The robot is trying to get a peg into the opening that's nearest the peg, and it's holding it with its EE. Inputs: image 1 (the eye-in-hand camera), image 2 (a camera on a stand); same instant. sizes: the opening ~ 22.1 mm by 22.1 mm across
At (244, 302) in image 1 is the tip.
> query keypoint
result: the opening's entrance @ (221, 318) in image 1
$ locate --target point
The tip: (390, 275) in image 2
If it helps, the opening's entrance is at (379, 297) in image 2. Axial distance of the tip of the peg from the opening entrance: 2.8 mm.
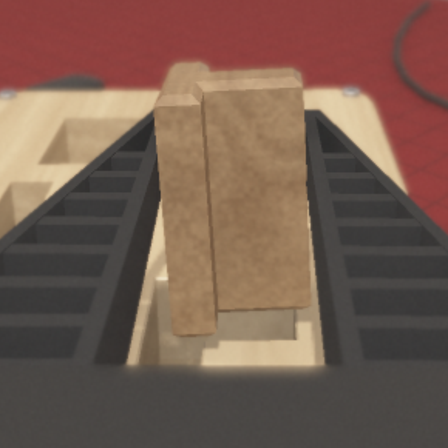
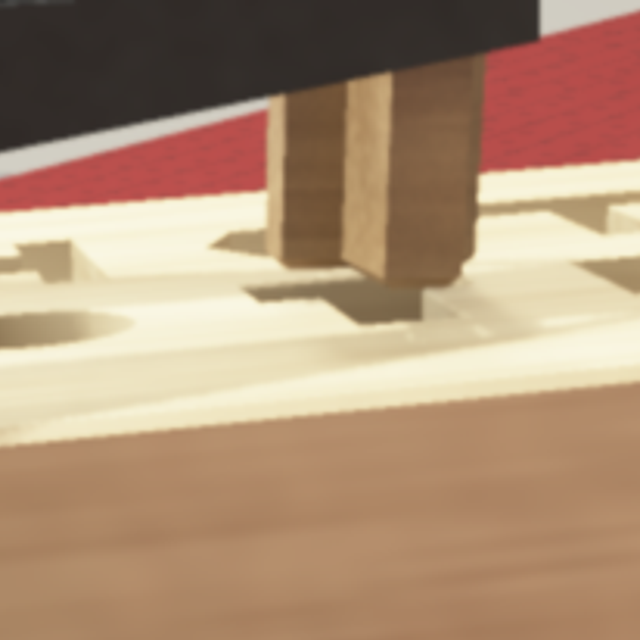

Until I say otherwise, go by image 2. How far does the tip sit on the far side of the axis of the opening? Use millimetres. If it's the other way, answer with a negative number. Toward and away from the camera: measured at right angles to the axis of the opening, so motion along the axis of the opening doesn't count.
-3

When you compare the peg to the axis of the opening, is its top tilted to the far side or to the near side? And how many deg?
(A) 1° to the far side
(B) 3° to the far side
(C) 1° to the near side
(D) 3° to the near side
B

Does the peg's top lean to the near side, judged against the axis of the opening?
no

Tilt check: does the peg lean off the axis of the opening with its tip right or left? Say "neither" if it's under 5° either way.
neither

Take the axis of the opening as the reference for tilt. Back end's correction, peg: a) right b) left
b

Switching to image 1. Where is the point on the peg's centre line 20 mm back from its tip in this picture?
(237, 176)

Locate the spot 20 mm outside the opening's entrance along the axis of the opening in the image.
(217, 198)

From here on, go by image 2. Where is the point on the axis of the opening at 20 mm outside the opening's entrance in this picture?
(377, 80)

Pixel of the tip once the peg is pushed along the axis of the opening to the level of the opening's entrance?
(390, 304)

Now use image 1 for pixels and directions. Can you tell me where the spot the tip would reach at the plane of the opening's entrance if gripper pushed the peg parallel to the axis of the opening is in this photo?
(245, 318)

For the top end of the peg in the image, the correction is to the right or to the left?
right

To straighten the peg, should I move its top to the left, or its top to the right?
Top to the right
